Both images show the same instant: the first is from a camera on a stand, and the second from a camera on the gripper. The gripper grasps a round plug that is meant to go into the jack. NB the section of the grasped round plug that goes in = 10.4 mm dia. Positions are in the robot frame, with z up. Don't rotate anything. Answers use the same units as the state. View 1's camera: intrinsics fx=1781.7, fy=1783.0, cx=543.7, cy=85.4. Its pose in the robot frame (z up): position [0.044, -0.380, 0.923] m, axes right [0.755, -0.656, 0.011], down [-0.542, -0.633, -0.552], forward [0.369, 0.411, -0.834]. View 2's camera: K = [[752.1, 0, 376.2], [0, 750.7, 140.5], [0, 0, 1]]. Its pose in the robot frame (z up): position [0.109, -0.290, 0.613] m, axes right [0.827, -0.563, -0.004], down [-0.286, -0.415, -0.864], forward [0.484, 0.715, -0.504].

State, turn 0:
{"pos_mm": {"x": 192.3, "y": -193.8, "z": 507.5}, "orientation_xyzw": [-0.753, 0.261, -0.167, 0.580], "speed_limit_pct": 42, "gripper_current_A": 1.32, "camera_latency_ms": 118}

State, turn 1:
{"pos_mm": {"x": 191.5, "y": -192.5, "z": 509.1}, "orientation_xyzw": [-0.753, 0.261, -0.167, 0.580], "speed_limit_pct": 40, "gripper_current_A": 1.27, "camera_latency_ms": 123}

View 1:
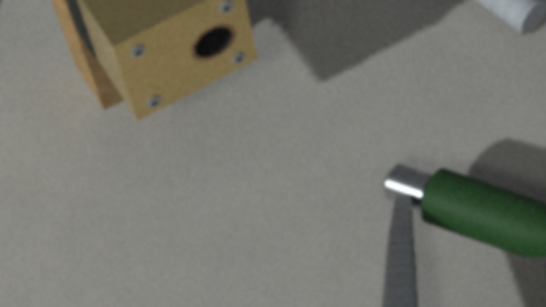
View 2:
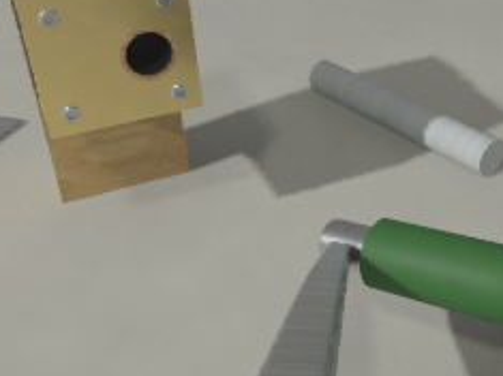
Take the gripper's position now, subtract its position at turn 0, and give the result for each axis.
{"x": -0.8, "y": 1.3, "z": 1.6}
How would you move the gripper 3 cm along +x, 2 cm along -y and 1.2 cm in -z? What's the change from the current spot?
{"x": 30.0, "y": -20.0, "z": -12.0}
